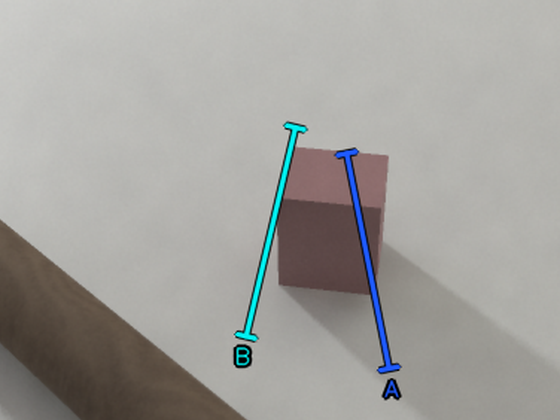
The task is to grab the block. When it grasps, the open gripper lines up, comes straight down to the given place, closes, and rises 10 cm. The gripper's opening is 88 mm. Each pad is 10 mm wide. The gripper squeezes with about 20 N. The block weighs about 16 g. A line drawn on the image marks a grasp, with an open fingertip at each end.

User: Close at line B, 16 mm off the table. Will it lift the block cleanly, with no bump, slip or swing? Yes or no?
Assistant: Yes
